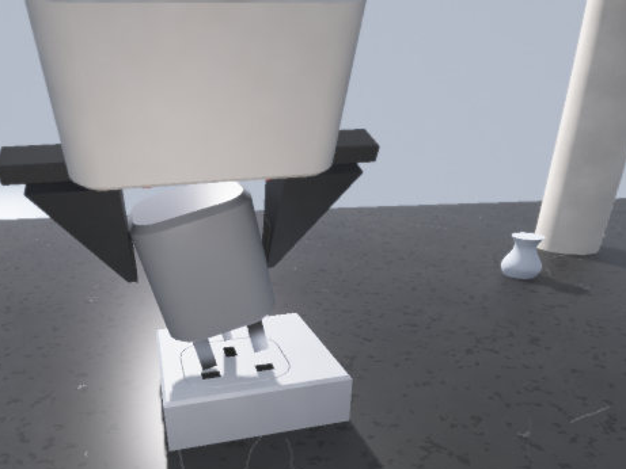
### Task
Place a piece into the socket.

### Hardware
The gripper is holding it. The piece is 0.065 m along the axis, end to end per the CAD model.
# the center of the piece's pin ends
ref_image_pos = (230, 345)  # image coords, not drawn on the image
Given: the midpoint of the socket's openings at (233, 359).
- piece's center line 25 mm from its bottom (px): (215, 295)
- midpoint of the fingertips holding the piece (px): (201, 269)
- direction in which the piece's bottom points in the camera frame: [0.23, 0.81, 0.54]
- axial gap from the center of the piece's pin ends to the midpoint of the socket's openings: 4.2 mm
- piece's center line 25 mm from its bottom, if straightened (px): (227, 290)
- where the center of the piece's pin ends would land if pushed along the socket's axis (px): (230, 353)
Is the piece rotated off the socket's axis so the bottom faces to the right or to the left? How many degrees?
12 deg right
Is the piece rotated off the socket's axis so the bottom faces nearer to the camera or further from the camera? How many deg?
8 deg further
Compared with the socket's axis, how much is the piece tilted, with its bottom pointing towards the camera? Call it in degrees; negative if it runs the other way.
-8
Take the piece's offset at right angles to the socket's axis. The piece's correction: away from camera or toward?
Toward the camera.
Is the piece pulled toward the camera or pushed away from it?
pushed
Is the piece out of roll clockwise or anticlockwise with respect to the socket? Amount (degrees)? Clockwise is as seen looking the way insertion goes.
0 deg
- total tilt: 14 deg
